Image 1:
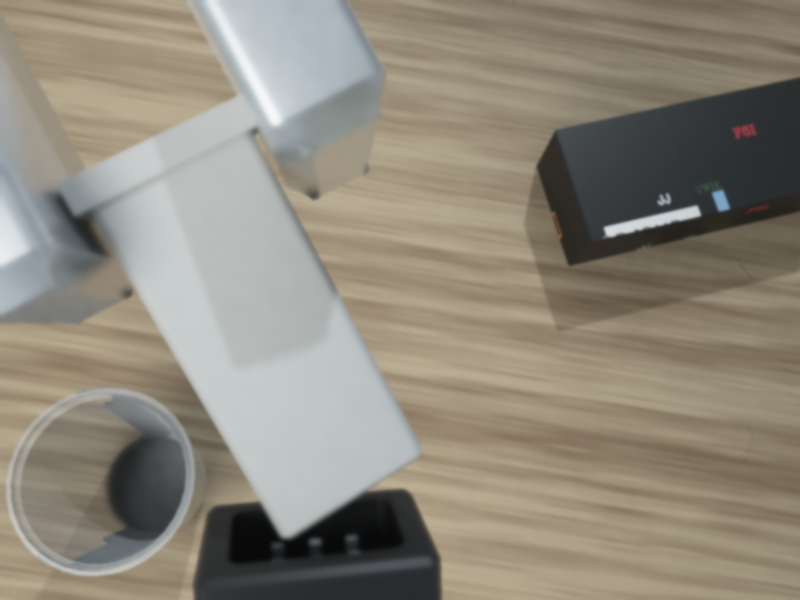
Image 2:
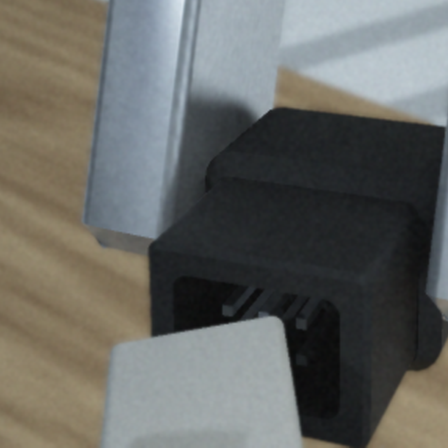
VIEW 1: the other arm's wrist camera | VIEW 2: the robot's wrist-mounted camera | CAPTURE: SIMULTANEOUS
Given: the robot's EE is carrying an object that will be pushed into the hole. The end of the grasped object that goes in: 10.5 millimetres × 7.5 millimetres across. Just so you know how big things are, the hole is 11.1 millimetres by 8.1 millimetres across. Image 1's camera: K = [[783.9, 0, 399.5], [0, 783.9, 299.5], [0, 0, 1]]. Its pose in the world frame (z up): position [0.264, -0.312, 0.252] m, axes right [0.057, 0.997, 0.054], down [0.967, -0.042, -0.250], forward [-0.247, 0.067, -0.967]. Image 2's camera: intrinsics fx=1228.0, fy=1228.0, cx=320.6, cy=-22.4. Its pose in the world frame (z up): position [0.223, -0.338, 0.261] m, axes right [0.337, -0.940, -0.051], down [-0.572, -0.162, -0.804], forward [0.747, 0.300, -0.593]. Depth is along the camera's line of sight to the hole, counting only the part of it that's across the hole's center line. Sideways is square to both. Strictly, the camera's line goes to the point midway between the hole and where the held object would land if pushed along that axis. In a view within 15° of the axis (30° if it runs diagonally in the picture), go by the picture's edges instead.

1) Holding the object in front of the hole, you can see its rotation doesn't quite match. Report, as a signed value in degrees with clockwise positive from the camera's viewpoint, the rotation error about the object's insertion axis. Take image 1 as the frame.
-8 degrees

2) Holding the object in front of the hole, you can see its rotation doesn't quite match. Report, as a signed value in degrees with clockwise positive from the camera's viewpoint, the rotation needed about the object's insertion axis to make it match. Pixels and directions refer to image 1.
+8 degrees

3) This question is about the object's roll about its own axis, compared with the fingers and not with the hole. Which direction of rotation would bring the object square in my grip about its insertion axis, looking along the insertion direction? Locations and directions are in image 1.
Clockwise

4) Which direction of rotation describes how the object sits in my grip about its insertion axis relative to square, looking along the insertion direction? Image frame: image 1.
Counterclockwise

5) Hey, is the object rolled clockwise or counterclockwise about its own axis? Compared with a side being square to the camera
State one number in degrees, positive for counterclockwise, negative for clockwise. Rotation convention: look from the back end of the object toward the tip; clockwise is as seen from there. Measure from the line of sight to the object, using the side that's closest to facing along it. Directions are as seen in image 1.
2

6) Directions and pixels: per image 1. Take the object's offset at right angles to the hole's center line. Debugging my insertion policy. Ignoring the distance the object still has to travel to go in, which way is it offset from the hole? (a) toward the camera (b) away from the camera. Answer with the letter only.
b

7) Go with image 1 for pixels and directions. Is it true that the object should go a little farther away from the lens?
No

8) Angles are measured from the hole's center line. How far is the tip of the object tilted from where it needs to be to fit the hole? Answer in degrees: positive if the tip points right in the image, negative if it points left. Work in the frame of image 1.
+25°

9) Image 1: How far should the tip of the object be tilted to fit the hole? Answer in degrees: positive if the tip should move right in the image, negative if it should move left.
-25°
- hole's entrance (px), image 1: [314, 528]
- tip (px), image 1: [345, 482]
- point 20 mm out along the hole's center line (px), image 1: [299, 225]
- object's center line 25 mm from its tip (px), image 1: [157, 148]
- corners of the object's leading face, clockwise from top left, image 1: [271, 506], [396, 429], [427, 454], [285, 544]
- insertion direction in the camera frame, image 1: [0.03, 0.99, 0.15]
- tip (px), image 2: [205, 381]
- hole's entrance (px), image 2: [254, 347]
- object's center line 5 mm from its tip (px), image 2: [206, 430]
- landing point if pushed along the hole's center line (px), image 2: [221, 360]
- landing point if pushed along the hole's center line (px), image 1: [347, 516]

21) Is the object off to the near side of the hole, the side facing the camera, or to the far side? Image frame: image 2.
far
